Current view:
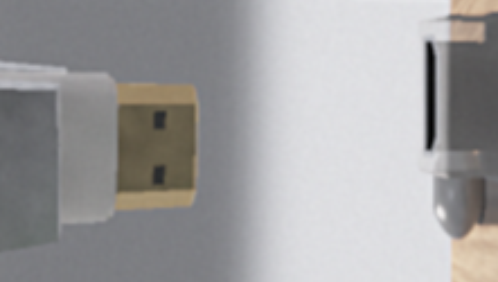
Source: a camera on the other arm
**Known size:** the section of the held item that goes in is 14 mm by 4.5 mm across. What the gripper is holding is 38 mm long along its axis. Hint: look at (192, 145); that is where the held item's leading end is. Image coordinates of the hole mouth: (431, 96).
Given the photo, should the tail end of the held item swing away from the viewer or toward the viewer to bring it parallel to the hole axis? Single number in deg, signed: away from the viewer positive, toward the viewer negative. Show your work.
If it were straight, the held item would be seen about 85° from end-on
It's seen about 74° from end-on
Its tail end leans 85 - 74 = 11° toward the viewer, so its tip points away from the viewer
Answer: 11
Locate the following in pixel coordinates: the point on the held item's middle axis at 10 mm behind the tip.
(100, 147)
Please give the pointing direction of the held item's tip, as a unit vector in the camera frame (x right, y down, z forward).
[0.84, 0.01, 0.54]
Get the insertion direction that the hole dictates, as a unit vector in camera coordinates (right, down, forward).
[0.93, 0.00, 0.38]
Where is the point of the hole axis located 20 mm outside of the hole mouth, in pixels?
(275, 96)
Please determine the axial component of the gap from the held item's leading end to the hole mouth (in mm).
29.6
